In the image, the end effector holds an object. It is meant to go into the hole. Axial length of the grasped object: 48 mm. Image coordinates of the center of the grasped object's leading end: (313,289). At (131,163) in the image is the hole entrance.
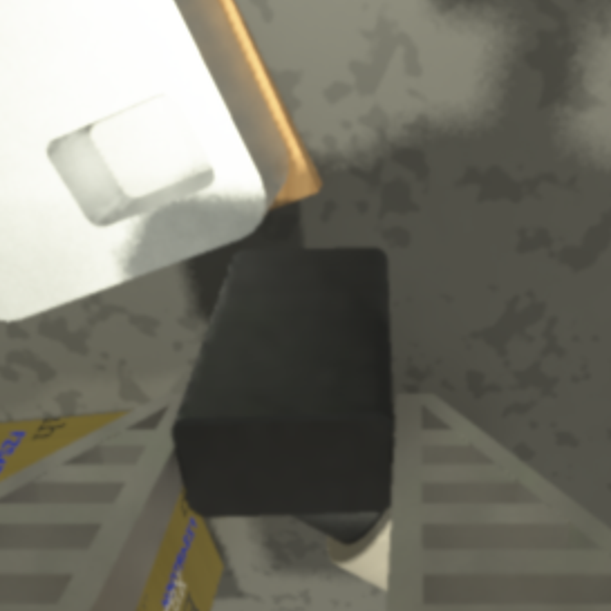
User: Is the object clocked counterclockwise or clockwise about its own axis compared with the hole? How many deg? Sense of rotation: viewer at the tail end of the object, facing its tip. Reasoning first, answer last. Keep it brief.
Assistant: Across its tip, its midline runs from (240,291) to (385,288)
Matched to the hole, that would run from (248,314) to (379,264)
So it's rolled about 21° clockwise
Answer: 21° clockwise
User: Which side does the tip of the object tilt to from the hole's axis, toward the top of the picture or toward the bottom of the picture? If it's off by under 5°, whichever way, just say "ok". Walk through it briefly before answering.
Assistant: Tip at (313,289)
30 mm back along its center line: (299,387)
If it were straight, that would be at (276,383)
The difference has a component of 4.3 px toward the bottom of the picture
At about 6.15 px/mm, that's 4.3 / 6.15 = 0.7 mm
Its tail end leans asin(0.7 / 30) = 1° that way, so its tip points toward the top of the picture
Answer: ok
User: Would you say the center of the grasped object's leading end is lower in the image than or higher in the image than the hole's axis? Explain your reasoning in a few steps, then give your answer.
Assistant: Tip at (313,289), hole at (131,163)
Gap along the axis ≈ 11.8 mm
Pushed straight in, it lands at (324,262)
Its miss has a component of 95.6 px toward the bottom of the picture
Scale that way ≈ 5.51 px/mm
Offset = 95.6 / 5.51 = 17.4 mm
Answer: lower
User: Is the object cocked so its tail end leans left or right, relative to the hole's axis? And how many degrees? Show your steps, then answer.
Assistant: Tip at (313,289)
30 mm back along its center line: (299,387)
If it were straight, that would be at (276,383)
The difference has a component of 22.0 px right
At about 7.17 px/mm, that's 22.0 / 7.17 = 3.1 mm
Its tail end leans asin(3.1 / 30) = 6° that way, so its tip points left
Answer: 6° right
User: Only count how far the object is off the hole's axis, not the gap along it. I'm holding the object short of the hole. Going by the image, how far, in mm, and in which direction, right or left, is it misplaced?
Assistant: 32.3 mm, right
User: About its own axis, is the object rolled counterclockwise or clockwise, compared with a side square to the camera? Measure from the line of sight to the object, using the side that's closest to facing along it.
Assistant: counterclockwise
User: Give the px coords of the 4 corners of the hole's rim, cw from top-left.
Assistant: (39,144), (172,87), (221,182), (94,231)
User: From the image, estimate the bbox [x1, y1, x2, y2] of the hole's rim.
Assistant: [39, 87, 221, 231]
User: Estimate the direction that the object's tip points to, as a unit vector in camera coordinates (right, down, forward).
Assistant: [-0.05, -0.58, 0.81]
